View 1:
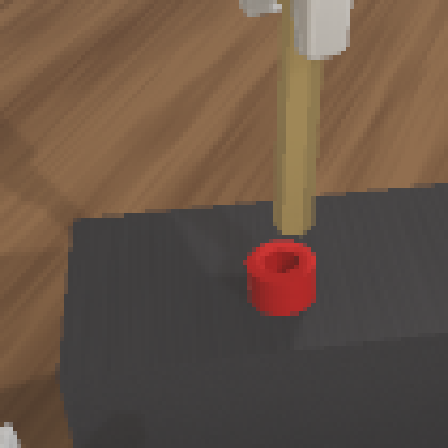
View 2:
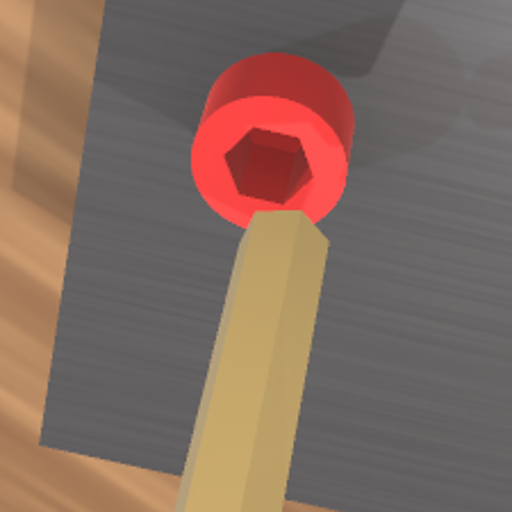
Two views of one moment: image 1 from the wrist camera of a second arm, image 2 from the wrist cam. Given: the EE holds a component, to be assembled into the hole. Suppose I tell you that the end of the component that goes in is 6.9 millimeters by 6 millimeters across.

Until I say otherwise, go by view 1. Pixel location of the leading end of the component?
(292, 226)
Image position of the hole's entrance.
(280, 261)
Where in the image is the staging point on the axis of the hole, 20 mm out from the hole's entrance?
(274, 166)
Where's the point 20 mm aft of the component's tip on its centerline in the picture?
(297, 127)
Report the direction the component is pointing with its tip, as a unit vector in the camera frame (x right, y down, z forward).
[-0.07, 0.82, 0.56]
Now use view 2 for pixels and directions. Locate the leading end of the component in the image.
(284, 239)
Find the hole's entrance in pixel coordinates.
(268, 166)
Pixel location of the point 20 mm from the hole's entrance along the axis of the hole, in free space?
(233, 313)
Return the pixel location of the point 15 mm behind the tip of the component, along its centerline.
(257, 370)
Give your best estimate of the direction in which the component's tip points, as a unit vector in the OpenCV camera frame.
[0.09, -0.61, 0.79]
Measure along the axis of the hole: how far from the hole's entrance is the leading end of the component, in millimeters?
6 mm
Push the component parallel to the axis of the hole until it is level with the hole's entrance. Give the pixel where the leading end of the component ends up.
(292, 202)
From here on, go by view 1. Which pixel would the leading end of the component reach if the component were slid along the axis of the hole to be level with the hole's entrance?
(294, 251)
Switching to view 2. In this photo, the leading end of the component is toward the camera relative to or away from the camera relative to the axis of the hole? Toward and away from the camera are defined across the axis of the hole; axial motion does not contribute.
Away
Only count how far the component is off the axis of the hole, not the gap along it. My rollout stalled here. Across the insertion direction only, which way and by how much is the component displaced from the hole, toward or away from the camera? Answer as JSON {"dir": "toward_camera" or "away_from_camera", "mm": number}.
{"dir": "away_from_camera", "mm": 3}
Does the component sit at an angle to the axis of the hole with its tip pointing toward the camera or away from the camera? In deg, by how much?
5° toward
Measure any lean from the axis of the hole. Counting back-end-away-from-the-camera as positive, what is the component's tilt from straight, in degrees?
5 degrees
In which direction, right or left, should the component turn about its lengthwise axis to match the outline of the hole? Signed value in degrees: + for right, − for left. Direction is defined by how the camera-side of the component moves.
19
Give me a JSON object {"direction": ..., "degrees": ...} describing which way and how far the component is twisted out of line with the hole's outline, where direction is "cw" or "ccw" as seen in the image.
{"direction": "ccw", "degrees": 19}
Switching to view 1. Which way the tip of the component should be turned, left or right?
It should be turned to the right.
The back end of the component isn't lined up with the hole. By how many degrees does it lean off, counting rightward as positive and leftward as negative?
+5°
